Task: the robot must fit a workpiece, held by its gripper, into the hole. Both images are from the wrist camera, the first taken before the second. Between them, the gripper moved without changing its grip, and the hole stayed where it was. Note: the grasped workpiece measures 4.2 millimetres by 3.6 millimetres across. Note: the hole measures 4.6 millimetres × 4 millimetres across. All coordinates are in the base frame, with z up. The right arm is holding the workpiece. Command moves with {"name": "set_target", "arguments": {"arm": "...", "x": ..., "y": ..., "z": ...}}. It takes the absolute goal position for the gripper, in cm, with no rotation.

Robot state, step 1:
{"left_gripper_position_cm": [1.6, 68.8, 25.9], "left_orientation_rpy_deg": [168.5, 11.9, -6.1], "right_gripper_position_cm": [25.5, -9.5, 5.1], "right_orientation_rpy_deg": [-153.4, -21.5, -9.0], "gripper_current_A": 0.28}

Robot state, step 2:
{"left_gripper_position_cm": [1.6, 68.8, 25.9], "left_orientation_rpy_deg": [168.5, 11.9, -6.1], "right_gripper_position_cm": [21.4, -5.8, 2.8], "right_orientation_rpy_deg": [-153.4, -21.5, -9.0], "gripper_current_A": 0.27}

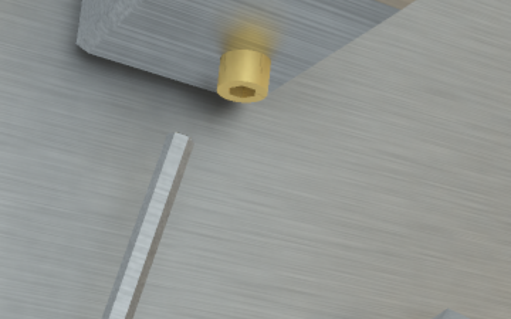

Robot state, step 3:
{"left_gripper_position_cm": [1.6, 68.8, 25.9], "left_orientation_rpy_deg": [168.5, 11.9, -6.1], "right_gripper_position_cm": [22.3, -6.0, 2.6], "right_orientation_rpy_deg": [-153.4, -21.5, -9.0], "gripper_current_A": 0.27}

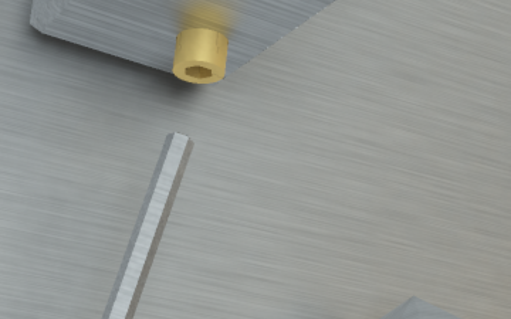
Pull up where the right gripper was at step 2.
[21.4, -5.8, 2.8]
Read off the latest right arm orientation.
[-153.4, -21.5, -9.0]
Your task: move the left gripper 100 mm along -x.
{"name": "set_target", "arguments": {"arm": "left", "x": -8.4, "y": 68.8, "z": 25.9}}
